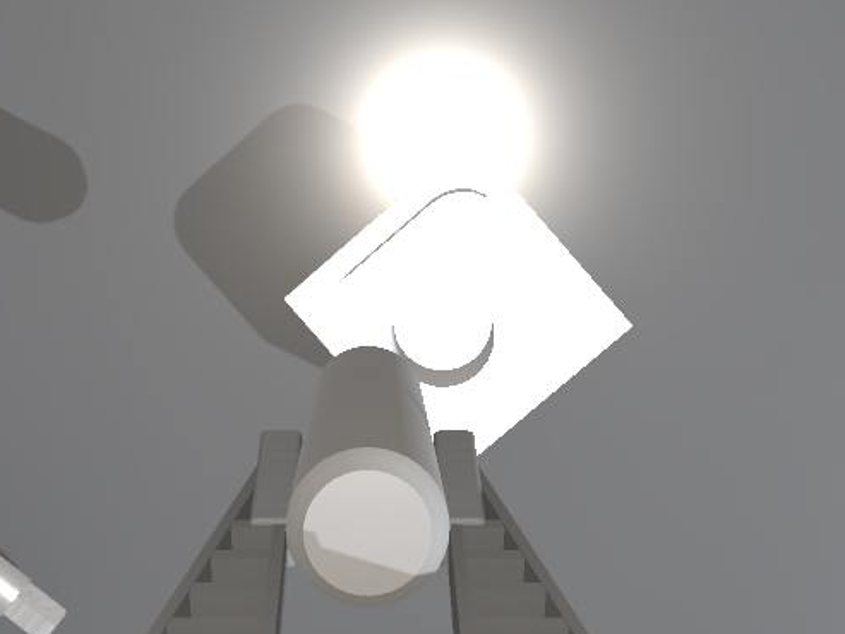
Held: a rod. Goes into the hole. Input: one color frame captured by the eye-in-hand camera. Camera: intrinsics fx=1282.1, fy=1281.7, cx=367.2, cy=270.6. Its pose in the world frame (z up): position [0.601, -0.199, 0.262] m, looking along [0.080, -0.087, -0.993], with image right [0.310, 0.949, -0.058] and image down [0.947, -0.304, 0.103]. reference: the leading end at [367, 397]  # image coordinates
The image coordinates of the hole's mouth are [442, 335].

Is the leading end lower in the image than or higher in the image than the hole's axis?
Lower

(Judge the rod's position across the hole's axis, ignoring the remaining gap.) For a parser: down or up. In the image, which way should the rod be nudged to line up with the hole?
up

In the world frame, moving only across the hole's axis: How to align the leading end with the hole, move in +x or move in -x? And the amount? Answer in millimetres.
-x, 2.1 mm

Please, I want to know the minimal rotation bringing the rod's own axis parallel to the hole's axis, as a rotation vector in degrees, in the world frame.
[3, -1, 0]

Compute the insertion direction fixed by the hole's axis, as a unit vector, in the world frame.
[0.00, 0.00, -1.00]

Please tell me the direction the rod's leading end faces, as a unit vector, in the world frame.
[-0.01, -0.06, -1.00]

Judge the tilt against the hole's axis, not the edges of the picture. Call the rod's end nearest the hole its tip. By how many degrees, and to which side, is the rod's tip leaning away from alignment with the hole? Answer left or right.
3 degrees, left

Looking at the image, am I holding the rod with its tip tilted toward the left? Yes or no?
Yes

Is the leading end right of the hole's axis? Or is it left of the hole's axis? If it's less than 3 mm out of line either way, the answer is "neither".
Left

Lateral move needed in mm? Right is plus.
12.3 mm
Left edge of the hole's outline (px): [389, 335]
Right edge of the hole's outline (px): [494, 336]
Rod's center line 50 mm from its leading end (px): [367, 475]
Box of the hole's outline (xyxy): [390, 283, 494, 387]
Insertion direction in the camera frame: [0.06, -0.10, 0.99]
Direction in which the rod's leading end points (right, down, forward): [0.00, -0.10, 0.99]
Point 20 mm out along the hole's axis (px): [442, 353]

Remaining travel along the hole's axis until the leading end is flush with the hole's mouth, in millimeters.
Unclear from nearly end-on: probably 22 to 47 mm. A look from the side would settle it.
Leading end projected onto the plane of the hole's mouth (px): [376, 368]
